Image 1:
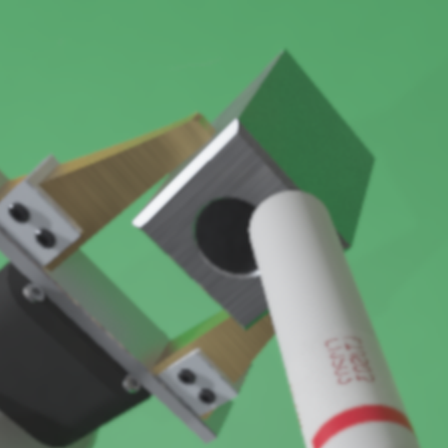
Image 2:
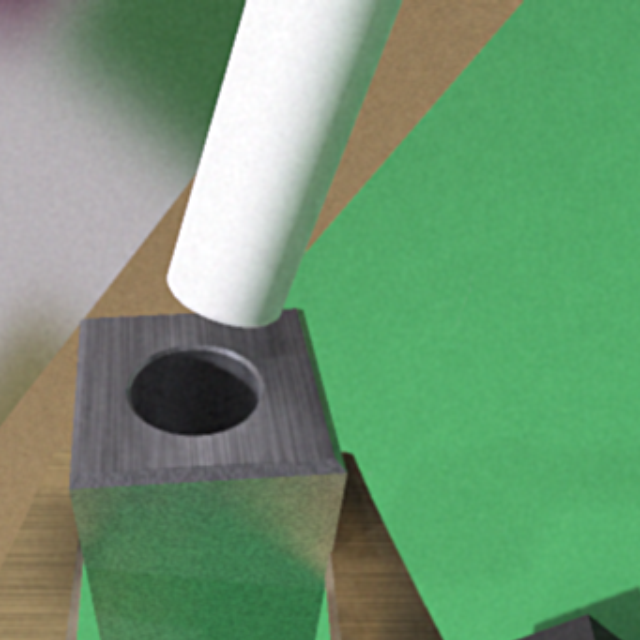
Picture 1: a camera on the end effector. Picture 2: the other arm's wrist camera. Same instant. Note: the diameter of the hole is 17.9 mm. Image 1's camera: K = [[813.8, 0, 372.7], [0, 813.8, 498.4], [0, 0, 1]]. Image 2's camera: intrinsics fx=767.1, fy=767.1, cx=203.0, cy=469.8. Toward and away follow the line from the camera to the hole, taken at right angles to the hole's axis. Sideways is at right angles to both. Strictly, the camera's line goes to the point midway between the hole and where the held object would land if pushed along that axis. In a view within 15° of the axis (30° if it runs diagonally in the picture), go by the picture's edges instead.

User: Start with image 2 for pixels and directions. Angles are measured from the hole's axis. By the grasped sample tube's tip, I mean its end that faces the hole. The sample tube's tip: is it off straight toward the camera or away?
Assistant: Toward, by 12°.
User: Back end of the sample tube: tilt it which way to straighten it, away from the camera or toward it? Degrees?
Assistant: Toward the camera, 12°
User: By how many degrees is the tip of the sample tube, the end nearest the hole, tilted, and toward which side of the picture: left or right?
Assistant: 17° to the left
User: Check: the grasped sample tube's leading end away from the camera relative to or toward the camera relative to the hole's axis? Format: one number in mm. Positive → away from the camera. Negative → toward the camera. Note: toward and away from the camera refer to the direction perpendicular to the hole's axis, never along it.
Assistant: +14.0
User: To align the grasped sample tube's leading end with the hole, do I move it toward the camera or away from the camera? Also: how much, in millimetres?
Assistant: 14.0 mm toward
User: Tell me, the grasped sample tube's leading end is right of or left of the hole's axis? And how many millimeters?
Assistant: 3.9 mm right
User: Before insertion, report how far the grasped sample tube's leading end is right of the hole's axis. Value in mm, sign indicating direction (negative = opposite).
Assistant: +3.9
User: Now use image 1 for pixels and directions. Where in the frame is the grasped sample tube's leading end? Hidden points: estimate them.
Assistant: (290,226)
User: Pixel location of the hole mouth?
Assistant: (234,238)
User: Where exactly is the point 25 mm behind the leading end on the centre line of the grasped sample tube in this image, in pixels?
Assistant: (313,296)
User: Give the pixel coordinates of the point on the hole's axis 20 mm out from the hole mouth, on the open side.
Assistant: (212,282)
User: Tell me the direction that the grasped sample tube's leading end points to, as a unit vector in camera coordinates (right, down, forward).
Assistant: [-0.24, -0.74, 0.63]
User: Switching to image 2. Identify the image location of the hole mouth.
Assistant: (195,387)
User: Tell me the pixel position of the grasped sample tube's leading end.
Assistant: (222,300)
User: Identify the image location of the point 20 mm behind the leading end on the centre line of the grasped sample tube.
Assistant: (269,162)
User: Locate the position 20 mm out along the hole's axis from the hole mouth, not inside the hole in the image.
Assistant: (192,259)
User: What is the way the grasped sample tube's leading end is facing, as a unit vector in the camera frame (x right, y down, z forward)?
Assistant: [-0.29, 0.78, 0.56]
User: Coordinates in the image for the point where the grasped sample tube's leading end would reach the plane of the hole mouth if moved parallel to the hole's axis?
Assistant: (222,325)
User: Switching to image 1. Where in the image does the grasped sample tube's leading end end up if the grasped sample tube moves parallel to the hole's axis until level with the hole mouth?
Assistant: (293,218)
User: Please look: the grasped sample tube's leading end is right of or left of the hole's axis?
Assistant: right
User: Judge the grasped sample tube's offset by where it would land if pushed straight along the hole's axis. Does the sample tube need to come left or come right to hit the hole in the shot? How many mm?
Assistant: Left, 9.5 mm
